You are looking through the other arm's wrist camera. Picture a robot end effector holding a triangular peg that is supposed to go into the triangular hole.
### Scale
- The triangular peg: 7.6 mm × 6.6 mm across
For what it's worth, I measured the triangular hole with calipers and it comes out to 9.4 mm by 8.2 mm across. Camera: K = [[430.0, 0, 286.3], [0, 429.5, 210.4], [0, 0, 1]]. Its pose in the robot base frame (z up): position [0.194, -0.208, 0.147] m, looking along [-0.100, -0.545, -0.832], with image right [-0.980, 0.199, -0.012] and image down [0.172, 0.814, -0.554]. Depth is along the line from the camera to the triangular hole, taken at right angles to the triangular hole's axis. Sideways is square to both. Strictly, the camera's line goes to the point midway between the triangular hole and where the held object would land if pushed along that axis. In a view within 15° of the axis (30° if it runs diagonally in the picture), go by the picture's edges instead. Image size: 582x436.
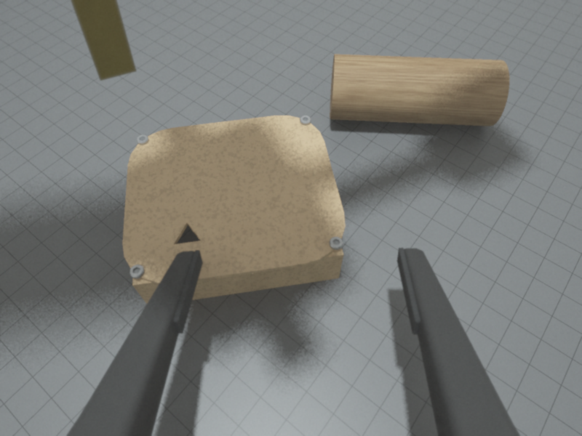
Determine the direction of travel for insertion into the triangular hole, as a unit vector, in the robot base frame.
[0.00, 0.00, -1.00]
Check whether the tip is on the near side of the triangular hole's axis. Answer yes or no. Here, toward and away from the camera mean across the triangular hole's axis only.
no
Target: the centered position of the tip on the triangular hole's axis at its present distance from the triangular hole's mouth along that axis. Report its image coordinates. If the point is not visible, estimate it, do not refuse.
(122, 75)
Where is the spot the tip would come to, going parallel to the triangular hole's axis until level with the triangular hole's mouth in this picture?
(182, 230)
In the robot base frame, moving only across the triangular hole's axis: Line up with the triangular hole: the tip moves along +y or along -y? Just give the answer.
+y
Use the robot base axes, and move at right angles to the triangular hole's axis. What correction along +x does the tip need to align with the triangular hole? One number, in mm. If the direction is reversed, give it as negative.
-1.4
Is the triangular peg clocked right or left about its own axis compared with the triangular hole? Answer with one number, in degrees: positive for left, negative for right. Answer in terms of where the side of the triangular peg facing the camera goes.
-19
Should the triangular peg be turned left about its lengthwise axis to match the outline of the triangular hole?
yes
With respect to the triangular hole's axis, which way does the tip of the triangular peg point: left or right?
left
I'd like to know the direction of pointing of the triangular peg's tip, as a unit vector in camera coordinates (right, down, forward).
[-0.05, 0.58, 0.81]
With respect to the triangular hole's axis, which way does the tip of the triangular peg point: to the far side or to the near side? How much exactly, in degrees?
0°
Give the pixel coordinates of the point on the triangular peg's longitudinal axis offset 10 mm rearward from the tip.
(101, 26)
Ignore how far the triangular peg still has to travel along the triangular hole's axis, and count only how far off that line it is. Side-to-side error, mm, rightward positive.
-0.8 mm
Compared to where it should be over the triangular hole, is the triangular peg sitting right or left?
left
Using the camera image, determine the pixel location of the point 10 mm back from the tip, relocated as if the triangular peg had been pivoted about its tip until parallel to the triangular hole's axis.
(98, 27)
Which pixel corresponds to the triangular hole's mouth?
(187, 235)
